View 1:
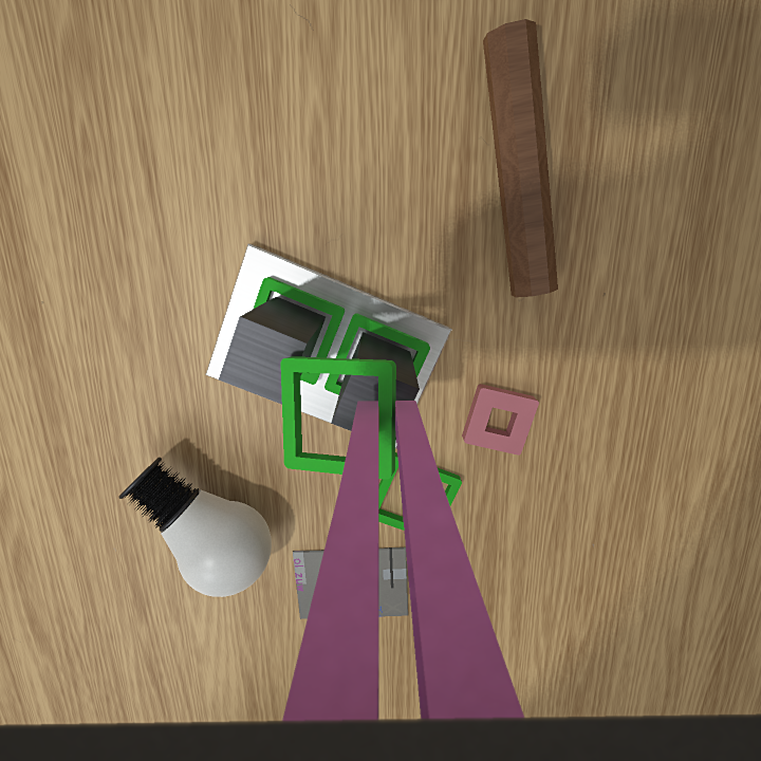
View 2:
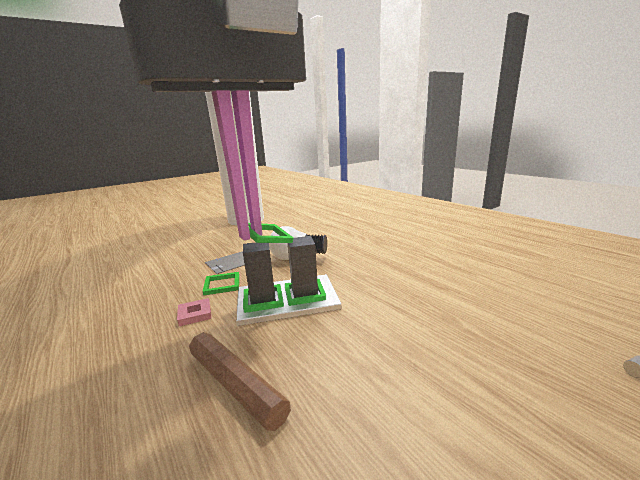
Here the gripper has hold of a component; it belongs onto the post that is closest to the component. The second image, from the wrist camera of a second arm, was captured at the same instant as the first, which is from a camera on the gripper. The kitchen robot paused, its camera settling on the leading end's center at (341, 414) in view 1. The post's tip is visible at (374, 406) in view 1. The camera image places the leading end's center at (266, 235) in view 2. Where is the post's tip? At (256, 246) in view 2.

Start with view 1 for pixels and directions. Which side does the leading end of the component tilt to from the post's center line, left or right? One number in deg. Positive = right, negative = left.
17

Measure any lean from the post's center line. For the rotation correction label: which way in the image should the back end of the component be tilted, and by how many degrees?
Right, 17°

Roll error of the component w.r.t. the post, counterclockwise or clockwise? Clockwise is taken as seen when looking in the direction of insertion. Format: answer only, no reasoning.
Counterclockwise

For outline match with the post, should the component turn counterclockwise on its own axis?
No

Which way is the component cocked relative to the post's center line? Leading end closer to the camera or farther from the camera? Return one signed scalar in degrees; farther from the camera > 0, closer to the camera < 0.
4

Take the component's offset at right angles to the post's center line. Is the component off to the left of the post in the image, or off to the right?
It's off to the left.

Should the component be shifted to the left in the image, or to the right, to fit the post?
It should be shifted to the right.

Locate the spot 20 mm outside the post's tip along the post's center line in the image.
(373, 427)

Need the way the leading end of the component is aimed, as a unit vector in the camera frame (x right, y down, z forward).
[0.28, -0.16, 0.95]

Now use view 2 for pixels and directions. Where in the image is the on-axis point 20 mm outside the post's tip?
(253, 226)

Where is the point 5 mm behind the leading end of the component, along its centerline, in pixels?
(267, 230)

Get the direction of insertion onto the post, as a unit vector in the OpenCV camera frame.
[0.05, 0.93, 0.37]

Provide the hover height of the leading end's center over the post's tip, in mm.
8.5 mm

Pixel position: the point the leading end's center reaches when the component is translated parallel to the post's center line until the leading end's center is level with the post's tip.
(267, 243)

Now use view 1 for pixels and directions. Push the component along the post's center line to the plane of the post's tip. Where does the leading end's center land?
(343, 406)

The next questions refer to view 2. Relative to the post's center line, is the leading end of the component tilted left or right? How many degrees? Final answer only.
Left, 17 degrees

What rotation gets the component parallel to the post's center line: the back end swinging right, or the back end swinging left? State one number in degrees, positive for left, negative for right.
17
